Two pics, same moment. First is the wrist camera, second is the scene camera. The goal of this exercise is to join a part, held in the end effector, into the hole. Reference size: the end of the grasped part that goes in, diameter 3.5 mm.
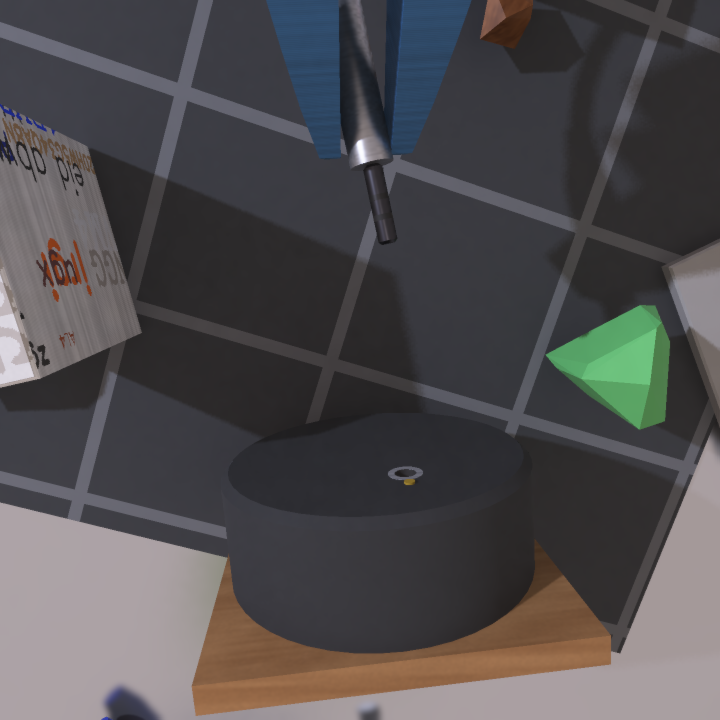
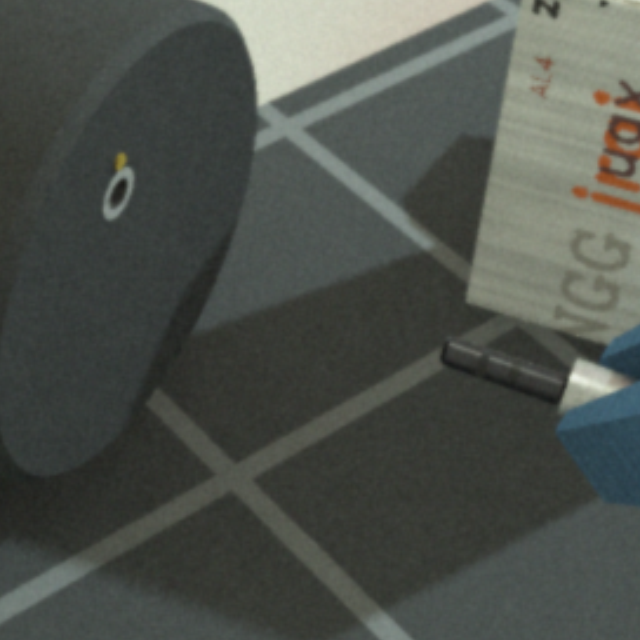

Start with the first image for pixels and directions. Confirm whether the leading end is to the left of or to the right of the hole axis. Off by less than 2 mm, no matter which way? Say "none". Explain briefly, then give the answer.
Leading end at (388, 243), hole at (405, 473)
Gap along the axis ≈ 42.6 mm
Pushed straight in, it lands at (402, 468)
Its miss has a component of 2.3 px to the left
Scale that way ≈ 5.26 px/mm
Offset = 2.3 / 5.26 = 0.4 mm
Answer: none
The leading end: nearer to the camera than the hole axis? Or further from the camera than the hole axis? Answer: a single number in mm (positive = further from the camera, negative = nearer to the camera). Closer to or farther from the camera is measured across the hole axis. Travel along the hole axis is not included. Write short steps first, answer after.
The first image: leading end at (388, 243), hole at (405, 473)
The second image: leading end at (443, 349), hole at (118, 193)
Let g be the gap along the axis, d the offset away from the first image's camera, and s the offset to the right in the first image
s ≈ -0.4 mm
In the first image it looks 40.6 mm out along the axis: 0.93 g + 0.37 d = 40.6
In the second image it looks 1.8 mm across the axis (down is positive): 0.79 d + 0.62 s = 1.8
Solving: g = 42.6 mm, d = 2.6 mm
Answer: +2.6
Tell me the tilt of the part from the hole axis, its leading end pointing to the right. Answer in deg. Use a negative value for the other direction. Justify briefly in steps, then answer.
Leading end at (388, 243)
30 mm back along its center line: (352, 71)
If it were straight, that would be at (377, 65)
The difference has a component of 25.3 px to the left
At about 5.81 px/mm, that's 25.3 / 5.81 = 4.4 mm
Its rear end leans asin(4.4 / 30) = 8° that way, so its leading end points to the right
Answer: +8
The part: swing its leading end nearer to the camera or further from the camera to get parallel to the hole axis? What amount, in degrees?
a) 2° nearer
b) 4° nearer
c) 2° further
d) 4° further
c
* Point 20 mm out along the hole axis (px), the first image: (398, 369)
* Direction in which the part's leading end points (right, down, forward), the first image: [0.22, 0.97, 0.13]
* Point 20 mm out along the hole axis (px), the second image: (266, 256)
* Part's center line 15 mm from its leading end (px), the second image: (574, 395)
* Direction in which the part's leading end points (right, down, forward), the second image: [-0.92, -0.33, 0.24]
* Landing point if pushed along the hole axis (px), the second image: (118, 210)
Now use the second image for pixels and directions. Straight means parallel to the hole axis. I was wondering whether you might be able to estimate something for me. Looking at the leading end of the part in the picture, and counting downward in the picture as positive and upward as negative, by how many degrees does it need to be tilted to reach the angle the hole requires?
-4°
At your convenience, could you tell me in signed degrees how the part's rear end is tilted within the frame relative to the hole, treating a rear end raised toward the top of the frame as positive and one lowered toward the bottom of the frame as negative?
+4°
